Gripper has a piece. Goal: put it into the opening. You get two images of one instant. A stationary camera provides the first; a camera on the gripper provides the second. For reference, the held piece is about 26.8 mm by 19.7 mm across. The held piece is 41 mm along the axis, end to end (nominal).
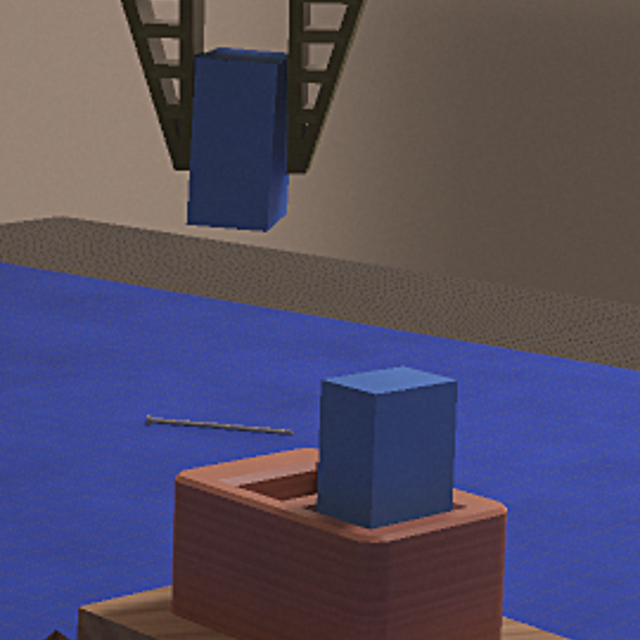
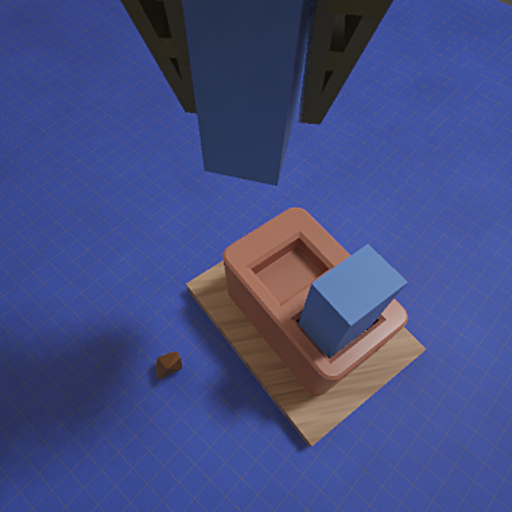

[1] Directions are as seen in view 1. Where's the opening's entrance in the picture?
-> (299, 480)
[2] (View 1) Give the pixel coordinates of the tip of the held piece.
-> (237, 219)
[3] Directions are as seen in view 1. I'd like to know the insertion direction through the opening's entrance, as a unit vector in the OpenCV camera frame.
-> [-0.05, 0.99, 0.12]
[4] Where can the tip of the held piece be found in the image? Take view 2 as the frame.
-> (252, 141)
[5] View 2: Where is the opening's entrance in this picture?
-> (290, 267)
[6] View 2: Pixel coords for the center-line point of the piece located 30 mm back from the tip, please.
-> (256, 12)
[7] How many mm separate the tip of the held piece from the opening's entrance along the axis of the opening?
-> 66.9 mm
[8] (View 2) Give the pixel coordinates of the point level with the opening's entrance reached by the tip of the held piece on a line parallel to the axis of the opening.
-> (252, 268)
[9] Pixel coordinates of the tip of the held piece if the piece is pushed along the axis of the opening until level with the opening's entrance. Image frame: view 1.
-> (229, 481)
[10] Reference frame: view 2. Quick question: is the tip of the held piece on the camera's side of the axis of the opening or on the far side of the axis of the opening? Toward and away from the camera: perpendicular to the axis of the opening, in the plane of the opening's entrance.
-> Camera's side
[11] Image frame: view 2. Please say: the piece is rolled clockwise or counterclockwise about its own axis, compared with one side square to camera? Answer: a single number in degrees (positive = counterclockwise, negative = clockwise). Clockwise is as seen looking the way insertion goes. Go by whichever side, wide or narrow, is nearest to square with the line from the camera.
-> -11.3
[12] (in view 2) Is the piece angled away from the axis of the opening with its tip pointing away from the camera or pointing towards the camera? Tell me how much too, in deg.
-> Away, 1.9 degrees
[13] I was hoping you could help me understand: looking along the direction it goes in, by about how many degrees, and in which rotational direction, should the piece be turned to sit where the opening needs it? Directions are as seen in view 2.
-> 40.1° clockwise
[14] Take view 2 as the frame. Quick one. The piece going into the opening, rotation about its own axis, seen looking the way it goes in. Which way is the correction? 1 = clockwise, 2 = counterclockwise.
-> 1
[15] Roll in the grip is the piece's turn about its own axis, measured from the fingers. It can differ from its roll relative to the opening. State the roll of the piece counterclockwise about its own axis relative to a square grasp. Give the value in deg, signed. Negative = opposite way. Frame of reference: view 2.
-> -5.2
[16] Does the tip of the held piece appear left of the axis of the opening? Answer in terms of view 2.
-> Yes
